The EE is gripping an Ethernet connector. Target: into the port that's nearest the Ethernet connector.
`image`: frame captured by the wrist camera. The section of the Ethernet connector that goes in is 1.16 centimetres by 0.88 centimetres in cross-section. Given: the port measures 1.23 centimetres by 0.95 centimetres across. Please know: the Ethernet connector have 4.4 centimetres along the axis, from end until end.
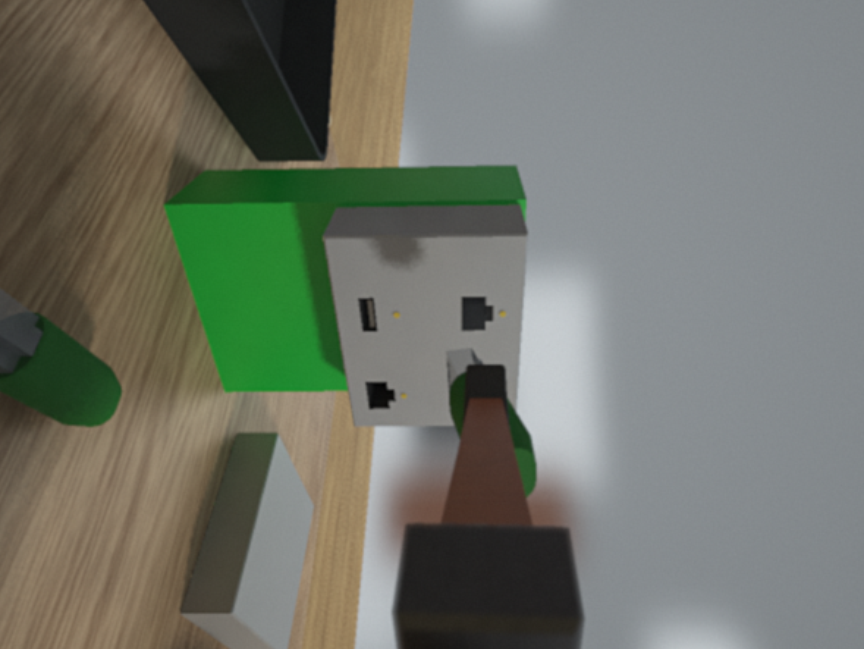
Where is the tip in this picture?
(459, 369)
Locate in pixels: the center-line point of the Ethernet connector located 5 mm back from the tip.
(463, 378)
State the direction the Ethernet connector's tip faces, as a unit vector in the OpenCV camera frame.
[-0.20, -0.31, 0.93]
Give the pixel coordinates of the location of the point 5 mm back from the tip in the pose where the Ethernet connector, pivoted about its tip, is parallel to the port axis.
(459, 382)
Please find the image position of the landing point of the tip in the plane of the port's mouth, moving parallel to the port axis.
(459, 313)
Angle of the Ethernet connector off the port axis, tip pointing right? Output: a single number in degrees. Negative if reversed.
-12
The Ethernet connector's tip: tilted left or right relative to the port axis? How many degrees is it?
Left, 12 degrees
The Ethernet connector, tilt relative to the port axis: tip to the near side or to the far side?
Far side
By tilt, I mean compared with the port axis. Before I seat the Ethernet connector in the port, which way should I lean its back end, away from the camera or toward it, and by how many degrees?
Away from the camera, by 13 degrees.
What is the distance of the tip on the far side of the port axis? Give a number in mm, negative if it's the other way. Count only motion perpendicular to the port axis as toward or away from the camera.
0
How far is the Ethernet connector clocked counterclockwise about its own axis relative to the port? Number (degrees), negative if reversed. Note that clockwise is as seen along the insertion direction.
0
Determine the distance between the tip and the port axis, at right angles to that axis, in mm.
4 mm
